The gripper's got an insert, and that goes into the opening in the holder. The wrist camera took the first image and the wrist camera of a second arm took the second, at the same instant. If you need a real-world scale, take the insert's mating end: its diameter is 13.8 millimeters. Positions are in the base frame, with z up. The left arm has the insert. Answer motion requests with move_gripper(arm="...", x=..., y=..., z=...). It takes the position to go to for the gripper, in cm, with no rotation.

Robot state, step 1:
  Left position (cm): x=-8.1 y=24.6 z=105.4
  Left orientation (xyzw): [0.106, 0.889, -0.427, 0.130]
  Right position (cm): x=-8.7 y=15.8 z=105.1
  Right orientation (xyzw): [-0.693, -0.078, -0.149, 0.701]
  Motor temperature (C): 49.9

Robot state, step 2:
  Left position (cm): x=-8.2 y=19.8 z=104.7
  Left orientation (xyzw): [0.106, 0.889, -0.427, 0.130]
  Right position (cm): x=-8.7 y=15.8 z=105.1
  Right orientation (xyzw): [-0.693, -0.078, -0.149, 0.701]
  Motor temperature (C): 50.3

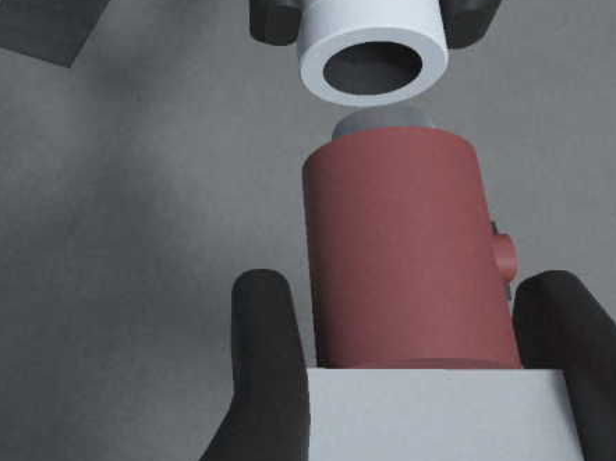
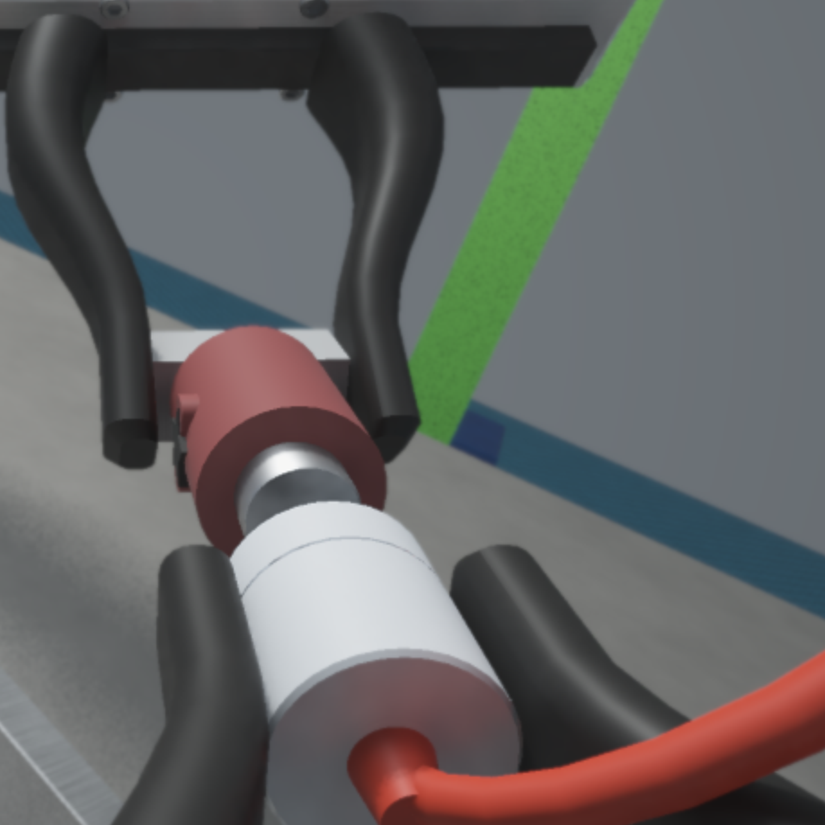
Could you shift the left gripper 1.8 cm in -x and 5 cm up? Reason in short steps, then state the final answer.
Now at x=-8.2 y=19.8 z=104.7
Move by x=-1.8 y=0.0 z=5.0
x: -8.2 - 1.8 = -10.0
y: 19.8 + 0.0 = 19.8
z: 104.7 + 5.0 = 109.7
Final answer: move_gripper(arm="left", x=-10.0, y=19.8, z=109.7)
